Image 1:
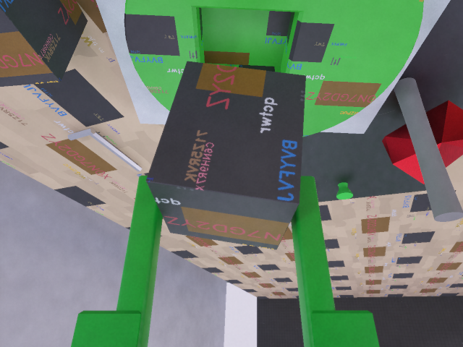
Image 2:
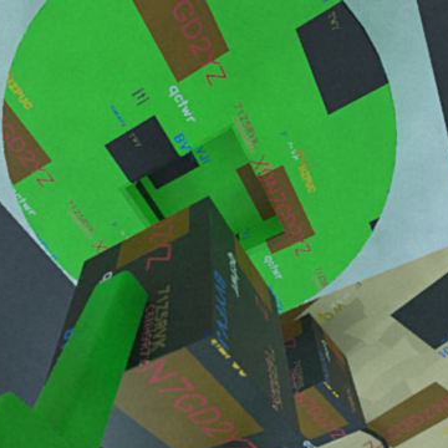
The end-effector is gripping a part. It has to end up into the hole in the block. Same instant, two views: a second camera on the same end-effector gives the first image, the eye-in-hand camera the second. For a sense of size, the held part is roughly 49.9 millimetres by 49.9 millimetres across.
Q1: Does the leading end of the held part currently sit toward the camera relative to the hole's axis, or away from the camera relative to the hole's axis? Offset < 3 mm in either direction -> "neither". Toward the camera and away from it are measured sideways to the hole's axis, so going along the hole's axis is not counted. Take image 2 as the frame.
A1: Away
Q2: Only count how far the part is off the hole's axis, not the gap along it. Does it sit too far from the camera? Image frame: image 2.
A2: Yes.
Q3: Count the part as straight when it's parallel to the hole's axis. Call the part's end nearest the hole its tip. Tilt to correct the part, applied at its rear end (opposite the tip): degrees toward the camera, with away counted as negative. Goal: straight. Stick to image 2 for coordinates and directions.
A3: 6°
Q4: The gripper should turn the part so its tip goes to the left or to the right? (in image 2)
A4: So the tip goes to the right.
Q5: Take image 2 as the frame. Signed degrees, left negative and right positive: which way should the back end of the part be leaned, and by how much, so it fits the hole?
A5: -4°
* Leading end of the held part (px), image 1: (243, 108)
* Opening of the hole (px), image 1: (244, 55)
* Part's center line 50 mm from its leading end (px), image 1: (225, 201)
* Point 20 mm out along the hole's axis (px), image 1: (243, 79)
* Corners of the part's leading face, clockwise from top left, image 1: (187, 60), (306, 75), (285, 145), (196, 133)
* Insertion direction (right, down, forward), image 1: [0.04, -0.86, 0.50]
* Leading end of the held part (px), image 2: (184, 279)
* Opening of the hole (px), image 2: (207, 212)
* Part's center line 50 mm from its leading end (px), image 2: (179, 395)
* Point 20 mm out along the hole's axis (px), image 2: (205, 234)
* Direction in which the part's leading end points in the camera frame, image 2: [-0.03, -0.68, 0.73]
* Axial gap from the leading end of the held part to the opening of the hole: 47.8 mm
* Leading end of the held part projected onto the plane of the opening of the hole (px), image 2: (193, 220)
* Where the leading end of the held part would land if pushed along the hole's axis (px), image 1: (244, 44)
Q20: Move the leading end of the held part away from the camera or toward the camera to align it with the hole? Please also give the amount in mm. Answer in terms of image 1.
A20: Away, 7.2 mm
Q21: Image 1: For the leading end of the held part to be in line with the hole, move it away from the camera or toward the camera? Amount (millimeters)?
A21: Away, 7.2 mm
